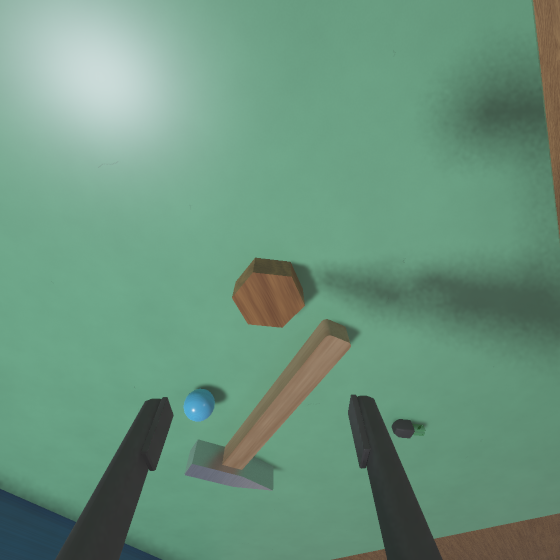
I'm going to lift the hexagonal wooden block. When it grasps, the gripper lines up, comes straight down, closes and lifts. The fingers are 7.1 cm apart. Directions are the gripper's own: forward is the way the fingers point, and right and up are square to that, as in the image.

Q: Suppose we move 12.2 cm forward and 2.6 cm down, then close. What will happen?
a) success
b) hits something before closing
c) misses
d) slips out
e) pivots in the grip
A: a

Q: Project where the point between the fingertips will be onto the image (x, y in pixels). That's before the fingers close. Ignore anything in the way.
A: (270, 289)

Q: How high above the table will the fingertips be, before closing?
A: 1.3 cm
